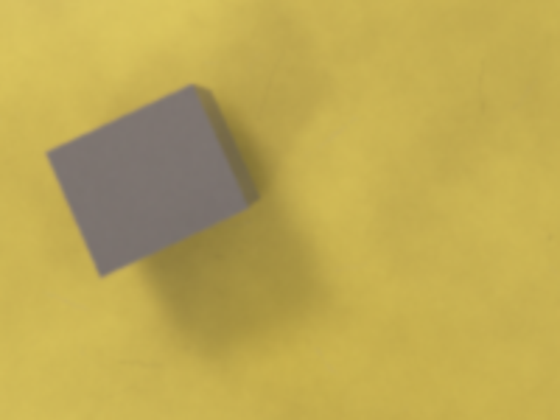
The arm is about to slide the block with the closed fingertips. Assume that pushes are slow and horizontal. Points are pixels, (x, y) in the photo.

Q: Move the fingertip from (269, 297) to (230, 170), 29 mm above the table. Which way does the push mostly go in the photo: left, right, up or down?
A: up

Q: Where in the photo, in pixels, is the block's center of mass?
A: (160, 176)

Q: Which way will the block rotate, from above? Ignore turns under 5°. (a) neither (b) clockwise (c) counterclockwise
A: c
